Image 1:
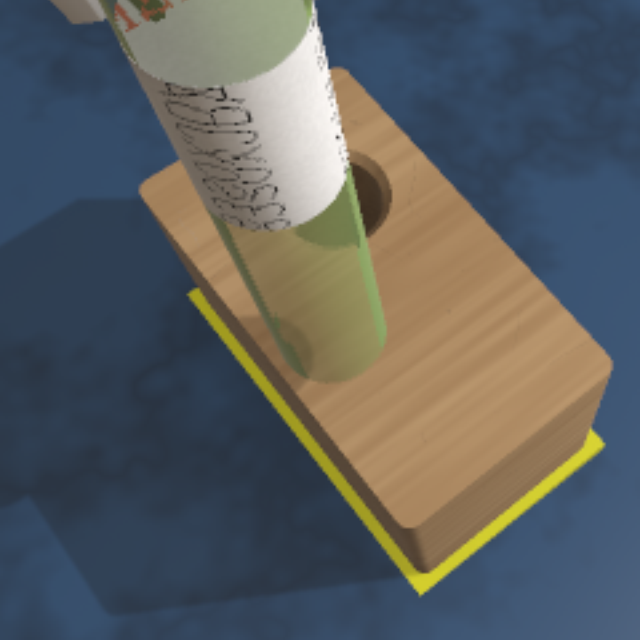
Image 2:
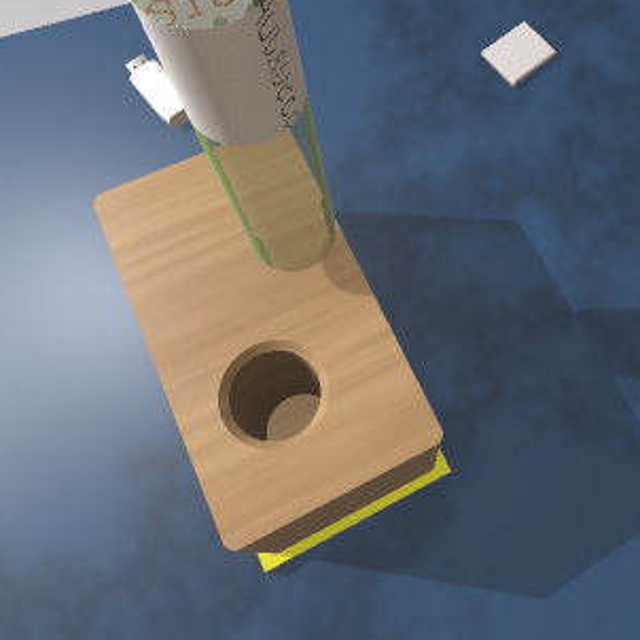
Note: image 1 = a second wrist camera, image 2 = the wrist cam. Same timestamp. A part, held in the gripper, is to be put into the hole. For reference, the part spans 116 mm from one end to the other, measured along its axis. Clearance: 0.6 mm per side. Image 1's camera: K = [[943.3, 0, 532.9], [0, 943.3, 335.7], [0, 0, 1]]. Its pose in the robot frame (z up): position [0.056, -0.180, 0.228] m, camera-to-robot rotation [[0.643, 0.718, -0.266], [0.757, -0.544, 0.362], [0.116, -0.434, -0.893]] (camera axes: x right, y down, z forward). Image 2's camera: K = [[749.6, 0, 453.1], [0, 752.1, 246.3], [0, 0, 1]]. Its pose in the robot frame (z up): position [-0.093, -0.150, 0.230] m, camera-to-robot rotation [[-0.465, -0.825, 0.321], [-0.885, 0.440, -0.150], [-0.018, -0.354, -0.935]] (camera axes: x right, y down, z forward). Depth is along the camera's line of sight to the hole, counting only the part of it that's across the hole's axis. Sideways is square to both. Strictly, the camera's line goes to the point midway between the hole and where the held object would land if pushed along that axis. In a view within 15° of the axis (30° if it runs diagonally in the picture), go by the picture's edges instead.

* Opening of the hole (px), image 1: (331, 197)
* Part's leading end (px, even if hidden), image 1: (333, 335)
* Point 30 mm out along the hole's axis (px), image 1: (308, 112)
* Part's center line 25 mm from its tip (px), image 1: (311, 275)
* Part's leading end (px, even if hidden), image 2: (294, 233)
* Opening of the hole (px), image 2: (273, 393)
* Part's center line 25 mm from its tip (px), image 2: (277, 185)
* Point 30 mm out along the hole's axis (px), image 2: (248, 361)
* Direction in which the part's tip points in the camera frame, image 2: [-0.05, 0.39, 0.92]
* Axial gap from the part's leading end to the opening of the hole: 10 mm
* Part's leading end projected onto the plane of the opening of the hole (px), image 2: (300, 250)
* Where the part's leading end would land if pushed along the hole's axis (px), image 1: (340, 354)

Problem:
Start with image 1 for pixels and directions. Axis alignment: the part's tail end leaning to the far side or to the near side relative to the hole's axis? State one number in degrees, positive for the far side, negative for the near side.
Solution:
0

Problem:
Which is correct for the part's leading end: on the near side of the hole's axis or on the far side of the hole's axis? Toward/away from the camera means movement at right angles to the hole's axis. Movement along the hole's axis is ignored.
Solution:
Near side

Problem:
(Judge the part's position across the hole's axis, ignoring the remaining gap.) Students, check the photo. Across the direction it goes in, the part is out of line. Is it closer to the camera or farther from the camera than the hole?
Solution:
Closer
